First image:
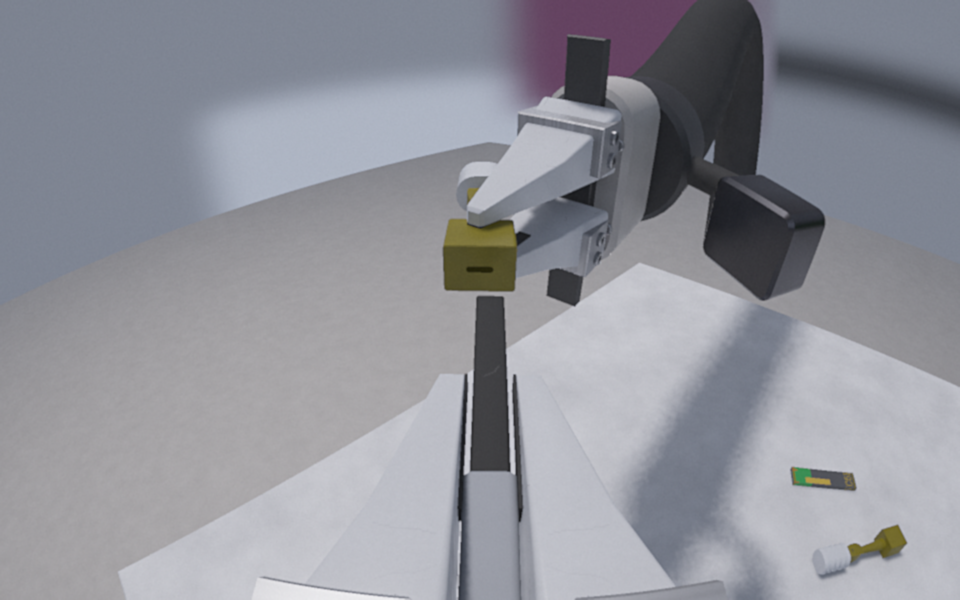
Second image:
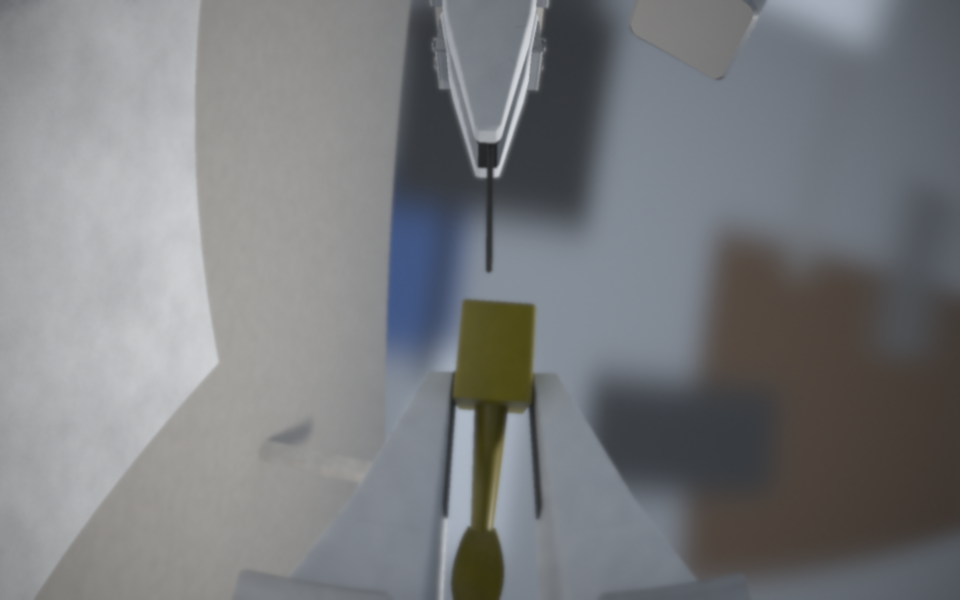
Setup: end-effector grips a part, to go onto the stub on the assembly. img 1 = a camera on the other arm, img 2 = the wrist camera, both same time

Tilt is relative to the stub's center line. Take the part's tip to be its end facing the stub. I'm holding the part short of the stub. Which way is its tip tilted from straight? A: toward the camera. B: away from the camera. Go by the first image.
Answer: A
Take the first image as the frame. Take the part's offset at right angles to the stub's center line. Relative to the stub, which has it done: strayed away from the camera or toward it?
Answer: toward
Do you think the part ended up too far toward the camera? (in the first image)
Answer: Yes
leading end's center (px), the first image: [479, 269]
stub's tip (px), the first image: [490, 297]
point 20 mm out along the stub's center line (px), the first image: [490, 254]
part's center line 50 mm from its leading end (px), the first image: [482, 201]
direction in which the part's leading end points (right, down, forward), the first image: [-0.02, 0.53, -0.85]
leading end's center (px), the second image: [497, 316]
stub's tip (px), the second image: [488, 267]
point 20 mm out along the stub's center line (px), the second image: [487, 368]
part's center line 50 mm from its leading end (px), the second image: [477, 581]
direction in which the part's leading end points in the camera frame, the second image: [0.08, -0.94, 0.34]
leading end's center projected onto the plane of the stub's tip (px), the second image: [498, 272]
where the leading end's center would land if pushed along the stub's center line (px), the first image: [479, 290]
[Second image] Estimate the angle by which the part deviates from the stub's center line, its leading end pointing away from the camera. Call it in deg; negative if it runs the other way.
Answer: 0
